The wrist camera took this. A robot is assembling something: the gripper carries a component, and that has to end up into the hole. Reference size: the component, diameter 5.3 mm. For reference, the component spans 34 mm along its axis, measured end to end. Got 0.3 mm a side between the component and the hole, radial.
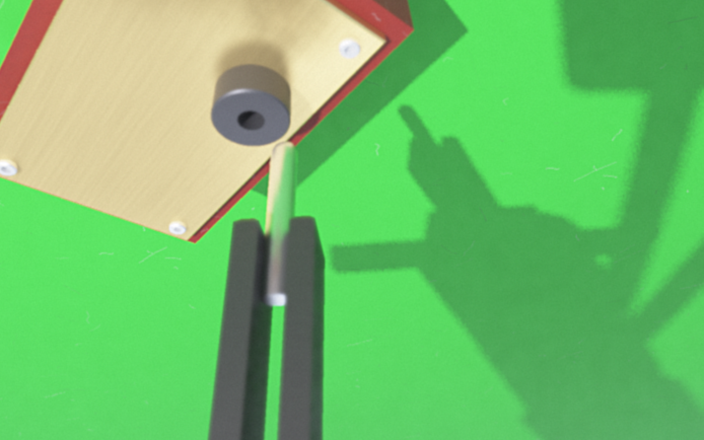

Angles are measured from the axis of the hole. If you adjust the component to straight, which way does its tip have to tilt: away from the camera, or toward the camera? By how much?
Away from the camera, 8 degrees
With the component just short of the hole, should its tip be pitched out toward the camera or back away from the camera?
Back away from the camera
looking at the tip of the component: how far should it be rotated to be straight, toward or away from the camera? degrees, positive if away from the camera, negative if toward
+8°
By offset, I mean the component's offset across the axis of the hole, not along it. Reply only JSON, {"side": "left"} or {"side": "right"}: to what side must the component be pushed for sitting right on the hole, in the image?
{"side": "left"}
